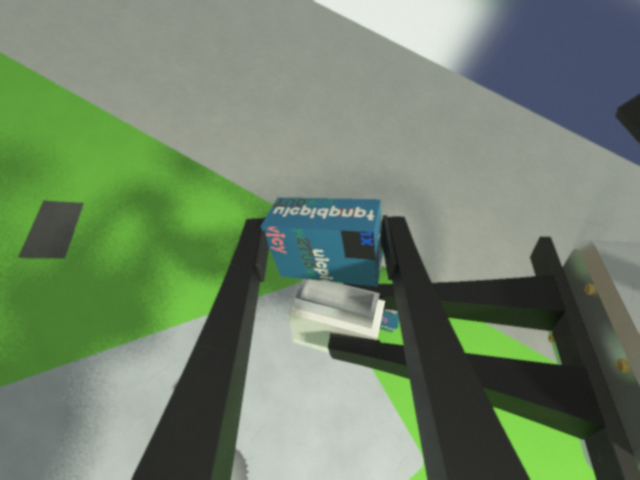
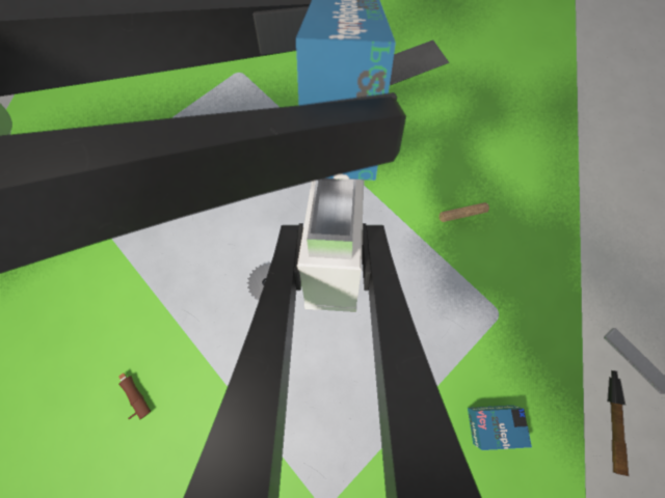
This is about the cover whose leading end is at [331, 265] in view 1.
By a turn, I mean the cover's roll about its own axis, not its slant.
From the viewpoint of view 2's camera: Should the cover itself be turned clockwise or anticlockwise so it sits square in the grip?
Anticlockwise
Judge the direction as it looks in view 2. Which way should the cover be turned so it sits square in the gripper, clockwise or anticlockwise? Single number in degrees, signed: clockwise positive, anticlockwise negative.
-15
